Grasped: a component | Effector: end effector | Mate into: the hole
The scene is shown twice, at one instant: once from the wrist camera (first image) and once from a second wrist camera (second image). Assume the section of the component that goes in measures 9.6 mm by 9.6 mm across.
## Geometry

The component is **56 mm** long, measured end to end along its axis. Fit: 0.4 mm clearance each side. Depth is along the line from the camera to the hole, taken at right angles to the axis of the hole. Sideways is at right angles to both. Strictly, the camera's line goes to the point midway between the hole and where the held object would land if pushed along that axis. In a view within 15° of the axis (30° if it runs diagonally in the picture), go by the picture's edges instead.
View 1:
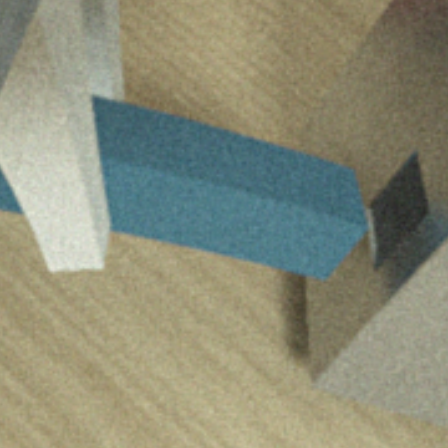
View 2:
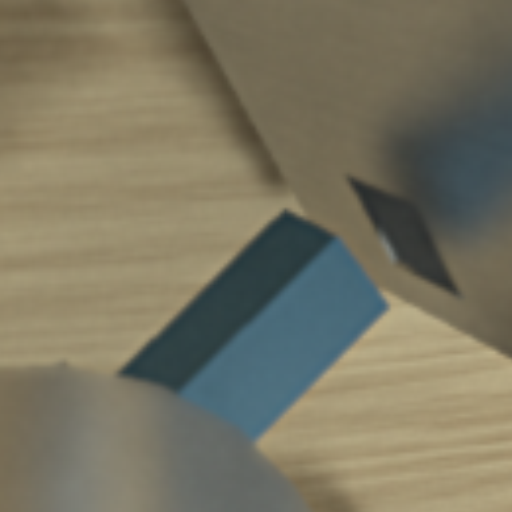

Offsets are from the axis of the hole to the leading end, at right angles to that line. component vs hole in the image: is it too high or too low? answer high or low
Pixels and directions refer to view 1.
low
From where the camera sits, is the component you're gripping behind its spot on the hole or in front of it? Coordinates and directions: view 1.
Behind
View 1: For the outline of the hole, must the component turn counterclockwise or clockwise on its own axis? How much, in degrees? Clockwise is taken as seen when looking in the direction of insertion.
0°
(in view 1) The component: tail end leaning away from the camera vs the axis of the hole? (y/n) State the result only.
No
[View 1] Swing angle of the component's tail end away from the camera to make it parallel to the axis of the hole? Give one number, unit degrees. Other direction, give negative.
+5
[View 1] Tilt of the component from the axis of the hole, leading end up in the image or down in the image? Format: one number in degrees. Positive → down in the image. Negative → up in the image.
-4
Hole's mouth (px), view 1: (395, 210)
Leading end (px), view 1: (339, 224)
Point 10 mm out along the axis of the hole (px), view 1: (319, 179)
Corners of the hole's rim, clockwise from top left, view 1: (415, 152), (427, 211), (375, 269), (368, 209)
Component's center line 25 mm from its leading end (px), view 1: (131, 169)
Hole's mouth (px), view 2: (403, 236)
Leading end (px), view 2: (337, 257)
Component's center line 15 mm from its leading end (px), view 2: (220, 372)
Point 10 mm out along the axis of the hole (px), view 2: (317, 306)
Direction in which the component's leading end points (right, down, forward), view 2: [0.71, -0.70, 0.01]
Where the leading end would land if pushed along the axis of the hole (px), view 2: (376, 225)
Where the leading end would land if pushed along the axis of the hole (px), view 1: (374, 237)
